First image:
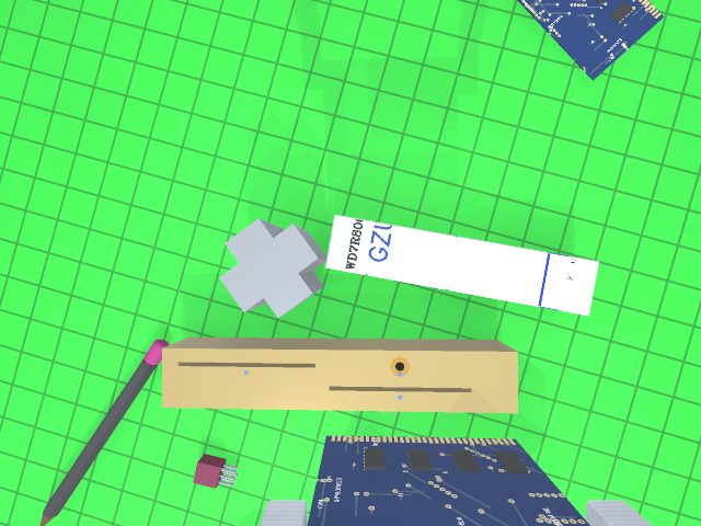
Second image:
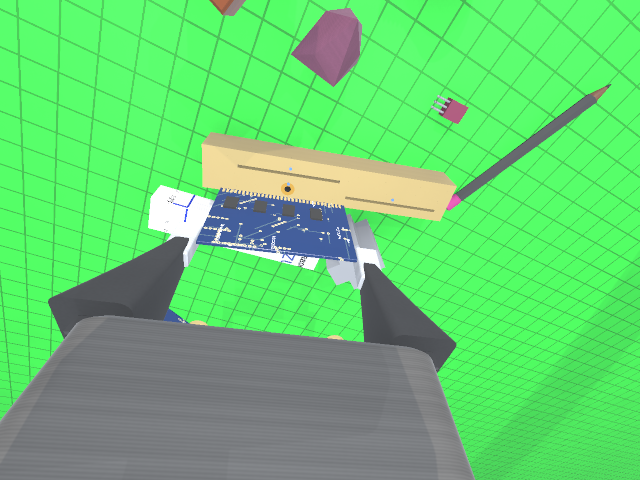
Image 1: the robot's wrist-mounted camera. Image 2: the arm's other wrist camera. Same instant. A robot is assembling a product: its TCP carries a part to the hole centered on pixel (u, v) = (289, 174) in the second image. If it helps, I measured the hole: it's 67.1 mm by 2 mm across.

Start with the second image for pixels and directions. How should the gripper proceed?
Move the part 2.5 mm right and 3.2 mm to the far side. Then push it straight in.
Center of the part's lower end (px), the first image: [419, 439]
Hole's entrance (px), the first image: [399, 389]
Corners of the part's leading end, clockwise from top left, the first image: [329, 435], [511, 438], [511, 443], [329, 439]
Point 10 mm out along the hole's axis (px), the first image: [402, 397]
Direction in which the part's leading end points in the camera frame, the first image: [0.04, 0.00, 1.00]
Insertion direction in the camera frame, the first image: [0.04, 0.00, 1.00]
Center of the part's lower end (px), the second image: [284, 197]
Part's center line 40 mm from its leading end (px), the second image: [280, 241]
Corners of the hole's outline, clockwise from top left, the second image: [238, 164], [338, 180], [338, 183], [238, 167]
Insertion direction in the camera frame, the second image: [-0.06, -0.58, 0.81]
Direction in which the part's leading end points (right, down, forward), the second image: [-0.06, -0.58, 0.81]
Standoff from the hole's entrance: 39.3 mm
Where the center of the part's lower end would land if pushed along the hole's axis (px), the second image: [286, 169]
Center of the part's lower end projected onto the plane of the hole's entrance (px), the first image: [405, 395]
